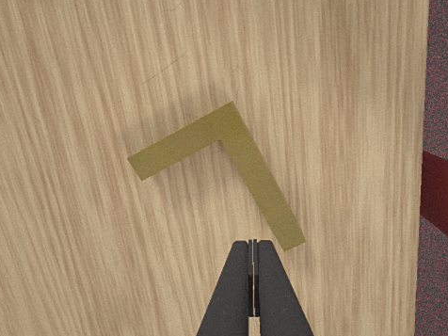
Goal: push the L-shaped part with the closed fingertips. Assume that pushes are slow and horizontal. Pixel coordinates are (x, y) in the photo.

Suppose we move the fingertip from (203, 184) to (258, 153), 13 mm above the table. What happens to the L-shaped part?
It slides along with almost no turn.
